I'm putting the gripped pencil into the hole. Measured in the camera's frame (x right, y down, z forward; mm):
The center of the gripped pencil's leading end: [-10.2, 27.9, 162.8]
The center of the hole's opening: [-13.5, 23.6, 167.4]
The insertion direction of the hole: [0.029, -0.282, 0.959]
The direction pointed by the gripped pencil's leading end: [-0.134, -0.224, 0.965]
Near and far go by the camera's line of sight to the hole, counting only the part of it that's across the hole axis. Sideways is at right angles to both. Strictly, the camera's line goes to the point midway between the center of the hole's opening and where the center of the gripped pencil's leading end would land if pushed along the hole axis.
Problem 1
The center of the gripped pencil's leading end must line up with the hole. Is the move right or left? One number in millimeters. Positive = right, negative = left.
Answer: -4
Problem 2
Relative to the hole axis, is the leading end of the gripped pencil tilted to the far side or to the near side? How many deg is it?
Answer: far side, 5°
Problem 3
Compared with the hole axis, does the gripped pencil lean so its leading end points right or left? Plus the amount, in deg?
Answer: left, 8°
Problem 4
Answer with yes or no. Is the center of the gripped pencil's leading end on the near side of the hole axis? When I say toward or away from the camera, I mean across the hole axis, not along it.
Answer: no
